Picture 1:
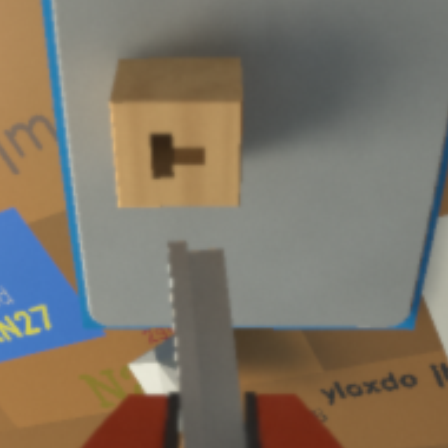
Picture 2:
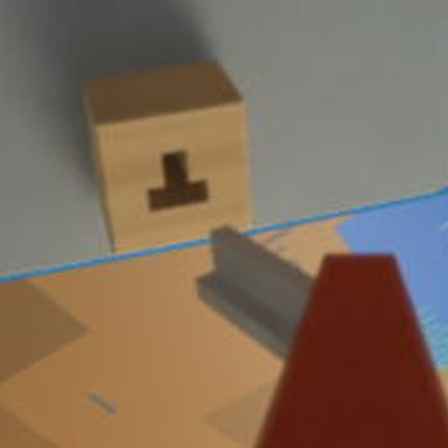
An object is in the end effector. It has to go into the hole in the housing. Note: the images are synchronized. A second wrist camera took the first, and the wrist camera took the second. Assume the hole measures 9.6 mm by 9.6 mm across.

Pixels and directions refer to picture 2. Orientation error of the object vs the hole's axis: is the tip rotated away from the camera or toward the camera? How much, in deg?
0 degrees
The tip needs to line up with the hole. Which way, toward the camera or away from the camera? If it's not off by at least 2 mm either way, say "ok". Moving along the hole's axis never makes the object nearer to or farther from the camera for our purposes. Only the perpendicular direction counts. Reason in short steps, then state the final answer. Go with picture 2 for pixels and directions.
Picture 2: tip at (220, 256), hole at (176, 179)
Picture 1: tip at (195, 254), hole at (177, 156)
Let g be the gap along the axis, d the offset away from picture 2's camera, and s the offset to the right in picture 2
s ≈ 1.2 mm
In picture 2 it looks 11.0 mm out along the axis: 0.5 g + 0.87 d - 0.01 s = 11.0
In picture 1 it looks 3.7 mm across the axis (right is positive): -0.94 d + 0.34 s = 3.7
Solving: g = 28.1 mm, d = -3.5 mm
Final answer: away
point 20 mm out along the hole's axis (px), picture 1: (173, 221)
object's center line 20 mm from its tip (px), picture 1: (207, 371)
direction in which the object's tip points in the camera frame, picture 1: [-0.09, -0.92, 0.39]
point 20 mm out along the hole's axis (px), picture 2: (206, 247)
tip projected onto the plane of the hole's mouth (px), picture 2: (176, 158)
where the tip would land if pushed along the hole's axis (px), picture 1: (198, 157)
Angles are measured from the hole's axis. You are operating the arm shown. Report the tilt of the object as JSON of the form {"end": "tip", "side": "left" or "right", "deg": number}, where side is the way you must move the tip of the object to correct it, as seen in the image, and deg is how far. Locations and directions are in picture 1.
{"end": "tip", "side": "right", "deg": 6}
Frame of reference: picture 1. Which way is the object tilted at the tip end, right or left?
Left
